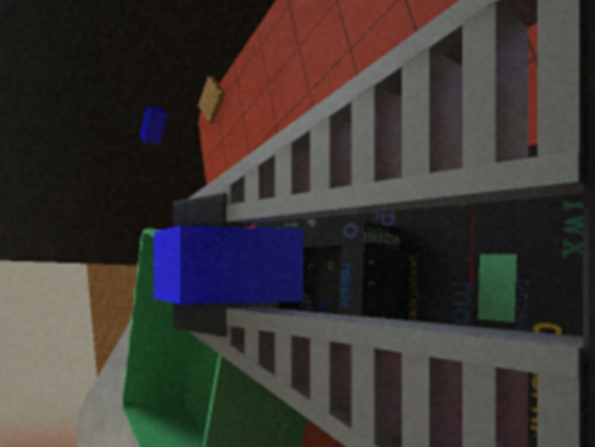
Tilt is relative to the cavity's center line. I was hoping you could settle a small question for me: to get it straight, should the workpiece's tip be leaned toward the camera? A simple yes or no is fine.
No
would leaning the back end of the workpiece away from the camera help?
no
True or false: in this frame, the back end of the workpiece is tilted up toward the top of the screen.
False
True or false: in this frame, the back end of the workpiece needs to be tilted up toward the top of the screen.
True
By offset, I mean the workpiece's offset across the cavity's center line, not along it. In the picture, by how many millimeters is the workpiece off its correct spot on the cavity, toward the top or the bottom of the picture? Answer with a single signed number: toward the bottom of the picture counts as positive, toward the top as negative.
-4.1 mm
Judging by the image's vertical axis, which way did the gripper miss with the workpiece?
Up
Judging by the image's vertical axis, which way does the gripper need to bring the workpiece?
Down
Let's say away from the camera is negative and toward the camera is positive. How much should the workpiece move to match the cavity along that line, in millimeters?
-18.0 mm
